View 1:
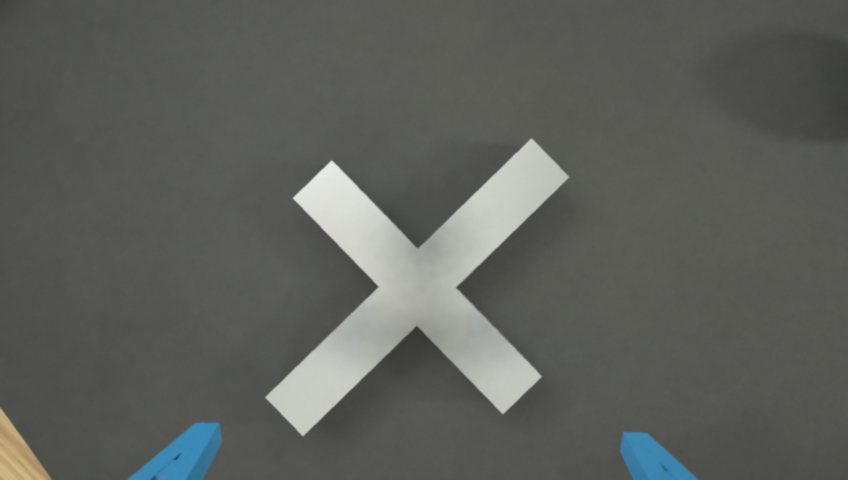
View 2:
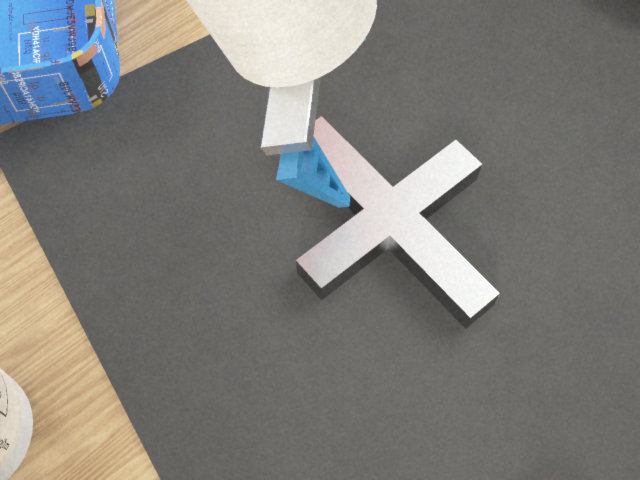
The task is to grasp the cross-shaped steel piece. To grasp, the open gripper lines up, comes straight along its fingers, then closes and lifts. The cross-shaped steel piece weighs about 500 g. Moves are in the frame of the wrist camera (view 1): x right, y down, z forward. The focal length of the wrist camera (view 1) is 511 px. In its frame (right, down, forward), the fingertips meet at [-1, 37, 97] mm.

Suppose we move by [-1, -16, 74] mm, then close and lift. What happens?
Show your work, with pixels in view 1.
Open fingertips: [306, 302] and [533, 307]
Their height above the table: 24 mm
Way in: clear.
Between the pads: nothing. They close 9 mm short of it.
Answer: The fingers miss it, and close on air.
